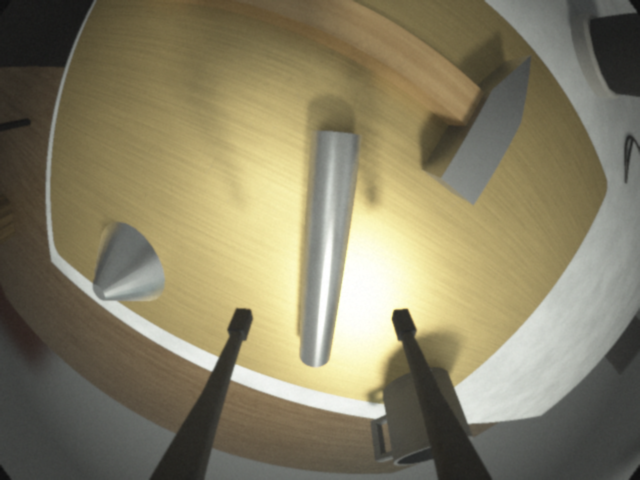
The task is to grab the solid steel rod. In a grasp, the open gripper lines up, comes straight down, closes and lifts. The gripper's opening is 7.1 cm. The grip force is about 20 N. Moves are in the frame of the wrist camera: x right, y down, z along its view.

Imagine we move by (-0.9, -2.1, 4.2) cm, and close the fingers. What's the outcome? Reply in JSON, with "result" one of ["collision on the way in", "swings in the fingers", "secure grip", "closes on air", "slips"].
{"result": "secure grip"}

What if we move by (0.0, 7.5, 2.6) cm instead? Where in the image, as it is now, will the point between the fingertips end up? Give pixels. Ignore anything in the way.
(321, 402)

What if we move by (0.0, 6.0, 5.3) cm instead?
(321, 366)
